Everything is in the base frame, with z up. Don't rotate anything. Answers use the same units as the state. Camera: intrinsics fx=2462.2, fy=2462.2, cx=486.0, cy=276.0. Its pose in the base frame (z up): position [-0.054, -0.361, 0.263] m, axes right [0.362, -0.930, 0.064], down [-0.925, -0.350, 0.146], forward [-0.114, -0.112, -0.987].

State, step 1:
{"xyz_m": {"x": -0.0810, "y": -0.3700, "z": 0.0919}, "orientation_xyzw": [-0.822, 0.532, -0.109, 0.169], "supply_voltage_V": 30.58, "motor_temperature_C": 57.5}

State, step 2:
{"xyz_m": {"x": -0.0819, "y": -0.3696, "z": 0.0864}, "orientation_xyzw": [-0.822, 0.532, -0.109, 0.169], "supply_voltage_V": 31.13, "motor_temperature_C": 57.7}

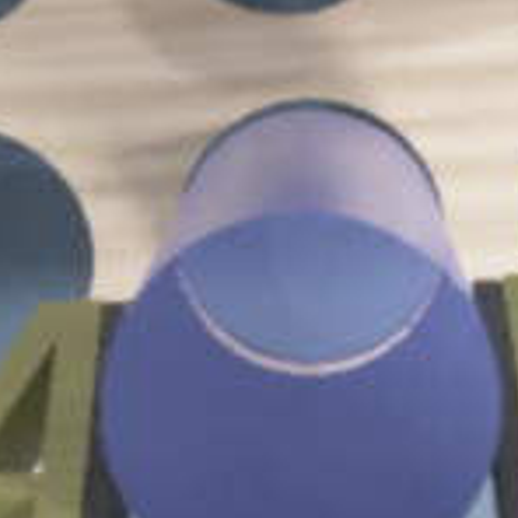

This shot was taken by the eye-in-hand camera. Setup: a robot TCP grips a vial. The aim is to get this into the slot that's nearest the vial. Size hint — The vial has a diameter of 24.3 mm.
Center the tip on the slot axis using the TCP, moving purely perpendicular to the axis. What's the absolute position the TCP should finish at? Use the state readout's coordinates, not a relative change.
{"x": -0.0816, "y": -0.3695, "z": 0.0864}
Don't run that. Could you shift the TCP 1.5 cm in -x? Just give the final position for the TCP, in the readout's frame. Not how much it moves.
{"x": -0.0969, "y": -0.3696, "z": 0.0864}
